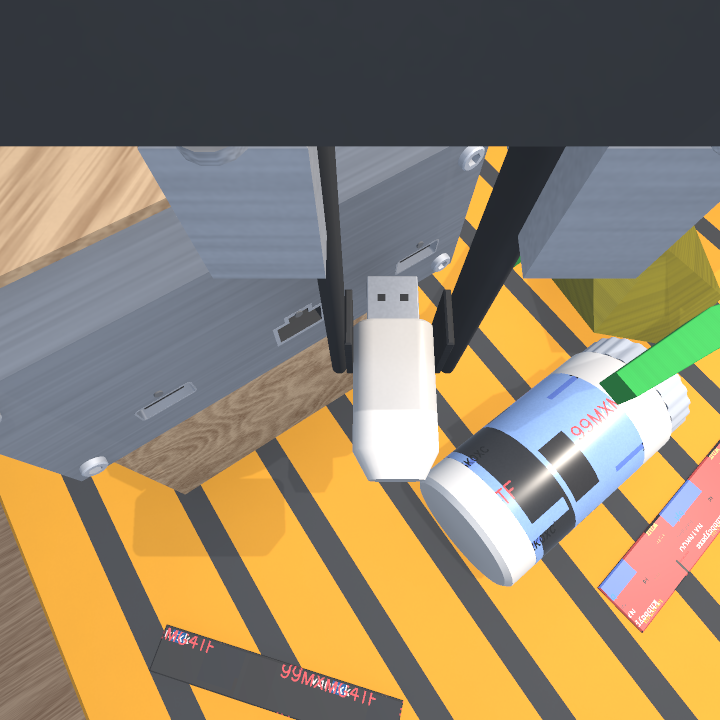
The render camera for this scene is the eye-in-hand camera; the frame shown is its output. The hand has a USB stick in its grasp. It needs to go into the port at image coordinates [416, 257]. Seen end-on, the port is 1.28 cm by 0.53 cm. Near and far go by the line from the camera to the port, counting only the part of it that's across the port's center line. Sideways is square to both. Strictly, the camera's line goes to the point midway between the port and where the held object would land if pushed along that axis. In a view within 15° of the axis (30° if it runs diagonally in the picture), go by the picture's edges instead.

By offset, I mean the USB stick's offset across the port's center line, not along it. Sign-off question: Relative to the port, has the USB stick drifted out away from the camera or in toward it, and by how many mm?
In toward the camera, 9.8 mm

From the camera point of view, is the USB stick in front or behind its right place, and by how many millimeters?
In front, 9.8 mm

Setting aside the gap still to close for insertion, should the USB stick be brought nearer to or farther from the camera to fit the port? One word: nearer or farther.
farther

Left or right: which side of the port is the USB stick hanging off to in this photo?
left

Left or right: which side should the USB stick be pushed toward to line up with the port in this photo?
right

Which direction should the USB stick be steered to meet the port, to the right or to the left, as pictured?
It should be steered to the right.

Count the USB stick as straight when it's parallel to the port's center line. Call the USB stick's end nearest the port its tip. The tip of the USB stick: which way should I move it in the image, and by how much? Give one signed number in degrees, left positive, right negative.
32.3°

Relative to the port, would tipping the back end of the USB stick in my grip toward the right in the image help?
Yes

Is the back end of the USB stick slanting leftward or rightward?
It slants leftward.
